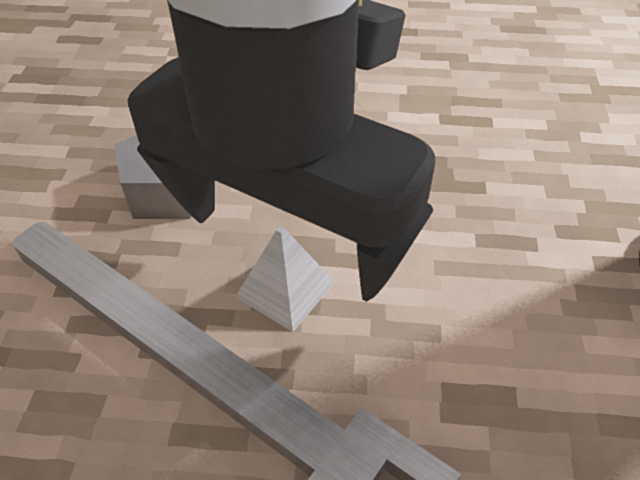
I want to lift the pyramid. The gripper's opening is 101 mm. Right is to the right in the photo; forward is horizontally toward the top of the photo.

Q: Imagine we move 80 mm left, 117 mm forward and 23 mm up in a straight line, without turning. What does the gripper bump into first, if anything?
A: Nothing
